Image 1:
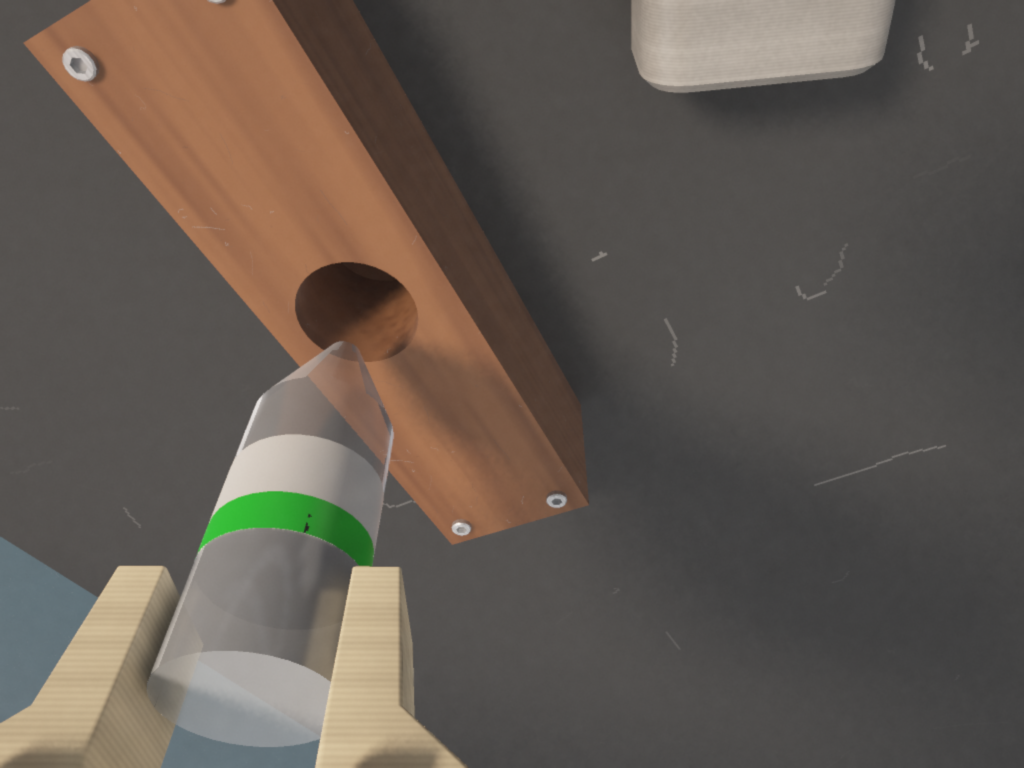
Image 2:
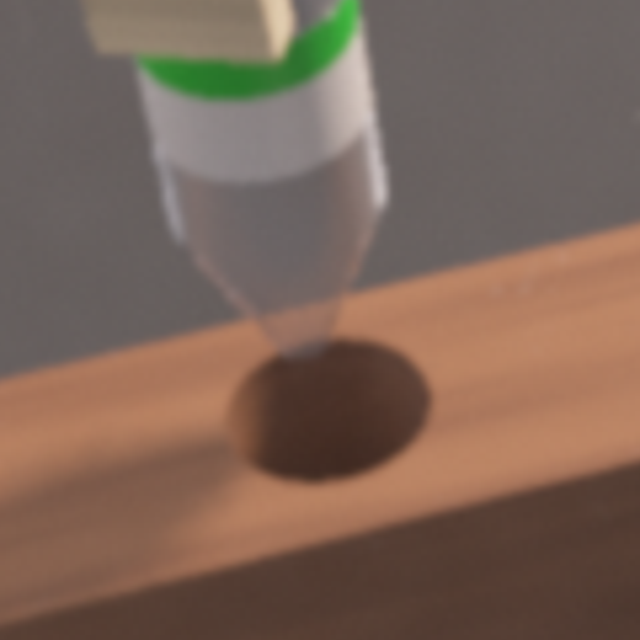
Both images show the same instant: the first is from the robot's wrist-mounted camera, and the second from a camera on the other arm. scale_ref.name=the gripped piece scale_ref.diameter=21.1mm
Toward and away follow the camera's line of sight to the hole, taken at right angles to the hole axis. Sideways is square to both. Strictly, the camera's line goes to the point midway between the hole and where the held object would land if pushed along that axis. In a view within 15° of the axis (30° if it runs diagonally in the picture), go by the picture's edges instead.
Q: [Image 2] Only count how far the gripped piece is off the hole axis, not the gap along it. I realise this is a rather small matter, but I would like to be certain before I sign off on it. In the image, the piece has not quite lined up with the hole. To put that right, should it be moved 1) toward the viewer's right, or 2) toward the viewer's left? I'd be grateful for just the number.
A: 1
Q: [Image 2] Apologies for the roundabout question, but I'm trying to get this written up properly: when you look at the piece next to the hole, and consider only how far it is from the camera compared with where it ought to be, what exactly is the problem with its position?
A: It's too far from the camera
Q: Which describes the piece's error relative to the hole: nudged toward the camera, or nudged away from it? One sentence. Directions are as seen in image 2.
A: It's nudged away from the camera.
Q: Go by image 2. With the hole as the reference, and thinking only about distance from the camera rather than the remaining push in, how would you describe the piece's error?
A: Further from the camera than the target
